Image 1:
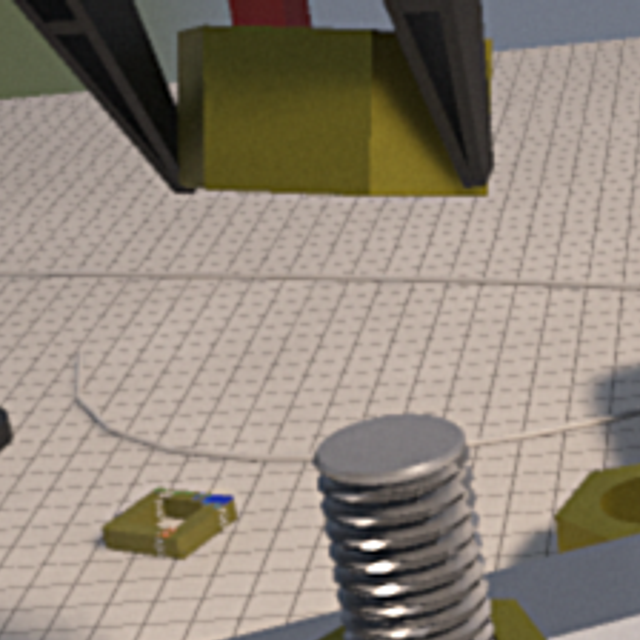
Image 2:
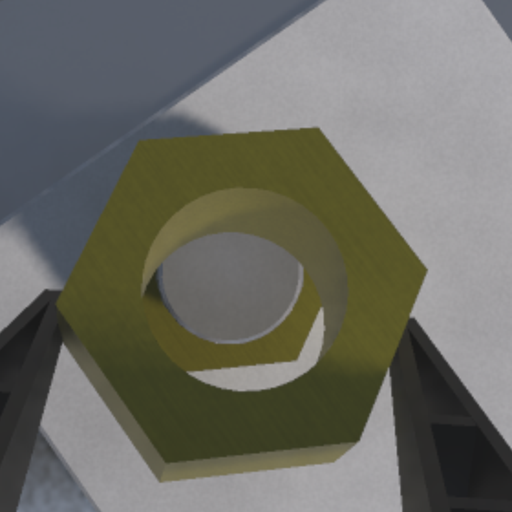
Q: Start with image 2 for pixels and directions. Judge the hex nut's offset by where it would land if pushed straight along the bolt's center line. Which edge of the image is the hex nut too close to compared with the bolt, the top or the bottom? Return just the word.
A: bottom
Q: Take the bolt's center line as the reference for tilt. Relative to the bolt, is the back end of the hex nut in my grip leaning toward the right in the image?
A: Yes
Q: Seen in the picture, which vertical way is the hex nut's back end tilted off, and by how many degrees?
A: Up, 16°
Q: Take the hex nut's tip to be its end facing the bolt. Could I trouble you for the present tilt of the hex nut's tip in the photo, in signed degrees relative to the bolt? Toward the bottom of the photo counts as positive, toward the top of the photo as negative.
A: +16°
